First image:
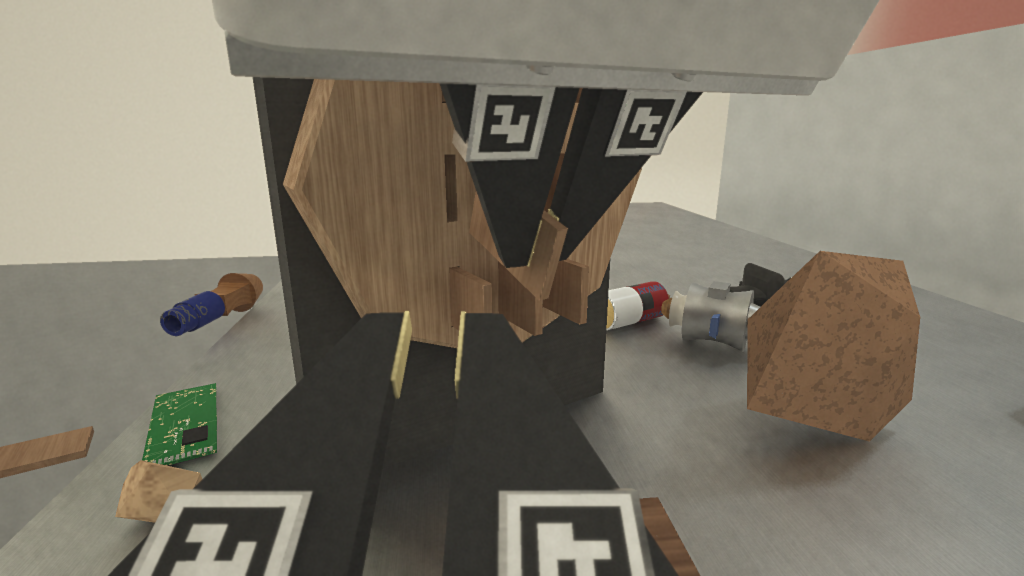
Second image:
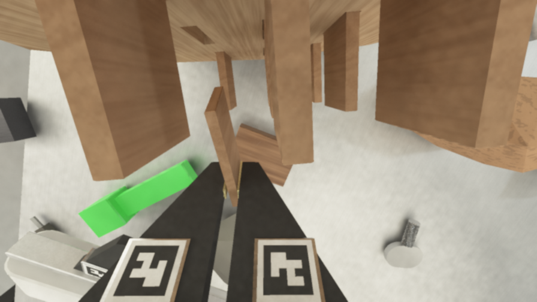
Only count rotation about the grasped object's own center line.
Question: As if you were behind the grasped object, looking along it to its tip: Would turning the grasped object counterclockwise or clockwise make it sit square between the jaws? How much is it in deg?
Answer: 3° counterclockwise
